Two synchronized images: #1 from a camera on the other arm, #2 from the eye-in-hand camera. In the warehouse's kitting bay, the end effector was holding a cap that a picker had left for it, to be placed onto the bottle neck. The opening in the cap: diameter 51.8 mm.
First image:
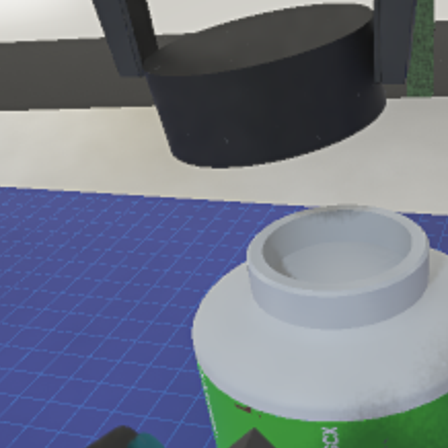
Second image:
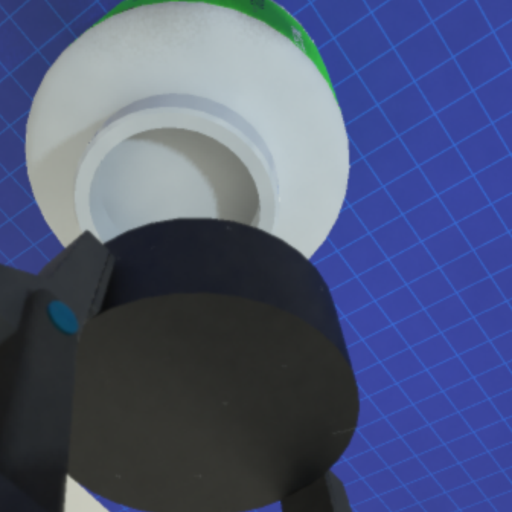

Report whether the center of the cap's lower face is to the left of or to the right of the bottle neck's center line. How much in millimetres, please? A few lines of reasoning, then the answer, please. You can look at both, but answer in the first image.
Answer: Leading end at (277, 121), bottle neck at (336, 243)
Gap along the axis ≈ 34.5 mm
Pushed straight on, it lands at (291, 241)
Its miss has a component of 45.0 px left
Scale that way ≈ 3.54 px/mm
Offset = 45.0 / 3.54 = 12.7 mm
Final answer: 12.7 mm left
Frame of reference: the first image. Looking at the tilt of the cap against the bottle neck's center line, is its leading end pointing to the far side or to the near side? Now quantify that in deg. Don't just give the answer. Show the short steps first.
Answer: If it were straight, the cap would be seen about 71° from end-on
It's seen about 73° from end-on
Its tail end leans 73 - 71 = 2° to the far side, so its leading end points to the near side
Final answer: 2 degrees to the near side
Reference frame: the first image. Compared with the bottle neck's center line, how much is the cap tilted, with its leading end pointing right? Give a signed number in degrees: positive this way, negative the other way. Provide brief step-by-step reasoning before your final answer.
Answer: Leading end at (277, 121)
20 mm back along its center line: (257, 40)
If it were straight, that would be at (267, 39)
The difference has a component of 10.1 px left
At about 4.19 px/mm, that's 10.1 / 4.19 = 2.4 mm
Its tail end leans asin(2.4 / 20) = 7° that way, so its leading end points right
Final answer: 7
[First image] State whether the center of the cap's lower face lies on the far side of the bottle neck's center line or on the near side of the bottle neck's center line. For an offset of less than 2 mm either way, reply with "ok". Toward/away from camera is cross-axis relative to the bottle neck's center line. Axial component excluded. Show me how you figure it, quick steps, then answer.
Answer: The first image: leading end at (277, 121), bottle neck at (336, 243)
The second image: leading end at (196, 334), bottle neck at (173, 209)
Let g be the gap along the axis, d the offset away from the first image's camera, and s the offset to the right in the first image
s ≈ -12.7 mm
In the first image it looks 31.8 mm out along the axis: 0.88 g + 0.48 d + 0.02 s = 31.8
In the second image it looks 22.9 mm out along the axis: 0.48 g + 0.84 d - 0.27 s = 22.9
Solving: g = 34.6 mm, d = 3.4 mm
Final answer: far side
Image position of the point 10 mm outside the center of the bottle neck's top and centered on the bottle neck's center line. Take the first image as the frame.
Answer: (334, 211)
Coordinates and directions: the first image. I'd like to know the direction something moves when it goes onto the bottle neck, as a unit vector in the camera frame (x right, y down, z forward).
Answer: [0.07, 0.81, 0.59]
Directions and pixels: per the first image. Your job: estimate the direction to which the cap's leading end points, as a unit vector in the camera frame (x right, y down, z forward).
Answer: [0.19, 0.80, 0.57]
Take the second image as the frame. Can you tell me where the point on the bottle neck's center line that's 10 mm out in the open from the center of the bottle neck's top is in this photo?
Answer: (168, 229)
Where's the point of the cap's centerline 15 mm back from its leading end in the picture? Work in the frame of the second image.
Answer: (196, 392)
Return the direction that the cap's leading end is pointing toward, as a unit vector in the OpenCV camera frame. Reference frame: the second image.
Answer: [-0.01, -0.51, 0.86]
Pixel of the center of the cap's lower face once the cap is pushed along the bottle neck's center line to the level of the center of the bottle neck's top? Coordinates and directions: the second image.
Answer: (209, 245)
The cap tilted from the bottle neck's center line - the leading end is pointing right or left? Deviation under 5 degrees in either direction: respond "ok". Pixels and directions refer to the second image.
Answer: left
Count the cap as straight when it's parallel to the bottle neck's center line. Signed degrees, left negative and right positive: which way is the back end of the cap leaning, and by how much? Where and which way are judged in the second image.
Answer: +6°
